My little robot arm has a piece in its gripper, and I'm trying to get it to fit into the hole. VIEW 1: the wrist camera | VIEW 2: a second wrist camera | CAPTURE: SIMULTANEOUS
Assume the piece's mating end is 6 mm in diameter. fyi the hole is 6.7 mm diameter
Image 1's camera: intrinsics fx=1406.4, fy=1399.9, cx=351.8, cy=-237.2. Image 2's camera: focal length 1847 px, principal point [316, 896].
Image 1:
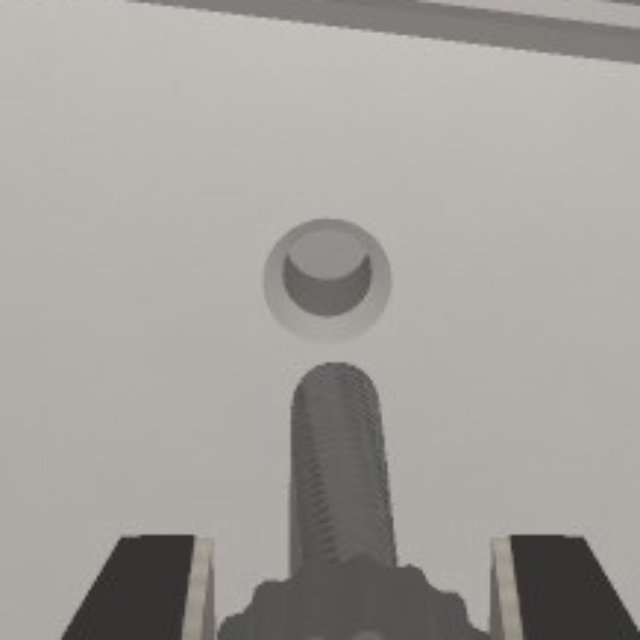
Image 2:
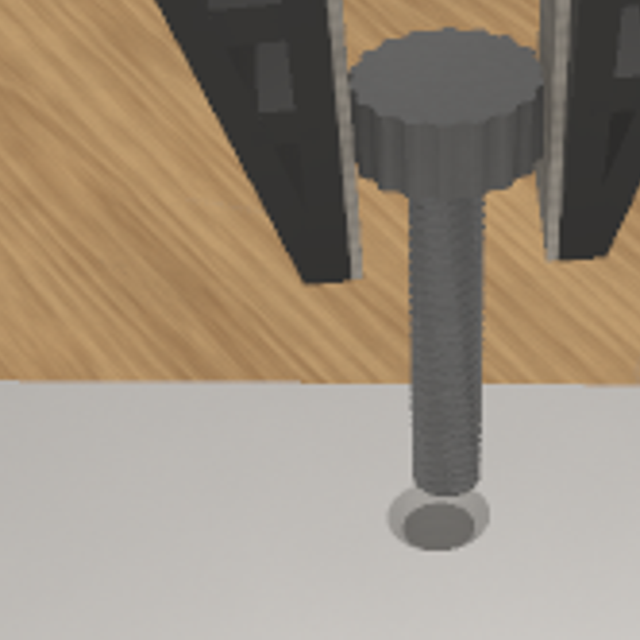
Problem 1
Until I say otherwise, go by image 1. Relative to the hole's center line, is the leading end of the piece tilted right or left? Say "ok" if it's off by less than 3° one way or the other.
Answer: ok
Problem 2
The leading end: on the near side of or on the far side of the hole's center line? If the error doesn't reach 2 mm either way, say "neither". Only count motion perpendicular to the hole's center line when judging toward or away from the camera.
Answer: Far side
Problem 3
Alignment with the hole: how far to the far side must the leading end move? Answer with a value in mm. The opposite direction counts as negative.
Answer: -4.7
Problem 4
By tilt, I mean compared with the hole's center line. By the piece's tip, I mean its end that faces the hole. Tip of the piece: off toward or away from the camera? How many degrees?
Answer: Away, 3°
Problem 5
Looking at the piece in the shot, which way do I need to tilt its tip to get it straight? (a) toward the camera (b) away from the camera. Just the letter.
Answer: a
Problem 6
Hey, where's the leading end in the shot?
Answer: [335, 402]
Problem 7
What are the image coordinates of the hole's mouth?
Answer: [327, 281]
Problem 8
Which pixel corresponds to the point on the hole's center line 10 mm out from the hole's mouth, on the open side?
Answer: [327, 346]
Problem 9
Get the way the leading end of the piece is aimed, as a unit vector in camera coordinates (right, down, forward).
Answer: [-0.04, -0.02, 1.00]
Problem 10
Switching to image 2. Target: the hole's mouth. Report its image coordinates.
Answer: [438, 515]
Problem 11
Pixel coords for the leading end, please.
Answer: [446, 477]
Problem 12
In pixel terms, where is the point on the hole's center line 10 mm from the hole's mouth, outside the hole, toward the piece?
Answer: [436, 428]
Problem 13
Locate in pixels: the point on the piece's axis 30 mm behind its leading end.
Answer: [446, 148]
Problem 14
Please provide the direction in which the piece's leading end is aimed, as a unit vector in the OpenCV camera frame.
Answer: [0.05, 0.63, 0.77]
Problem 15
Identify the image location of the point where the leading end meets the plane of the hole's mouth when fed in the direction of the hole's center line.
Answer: [448, 550]
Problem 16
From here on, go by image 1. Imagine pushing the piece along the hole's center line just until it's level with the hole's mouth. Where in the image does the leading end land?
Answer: [334, 343]
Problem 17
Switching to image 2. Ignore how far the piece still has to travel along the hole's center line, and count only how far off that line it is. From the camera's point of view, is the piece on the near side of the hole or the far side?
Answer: The near side.
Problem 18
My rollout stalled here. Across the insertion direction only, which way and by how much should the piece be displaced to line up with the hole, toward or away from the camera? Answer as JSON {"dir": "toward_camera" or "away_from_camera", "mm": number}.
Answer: {"dir": "away_from_camera", "mm": 4.7}
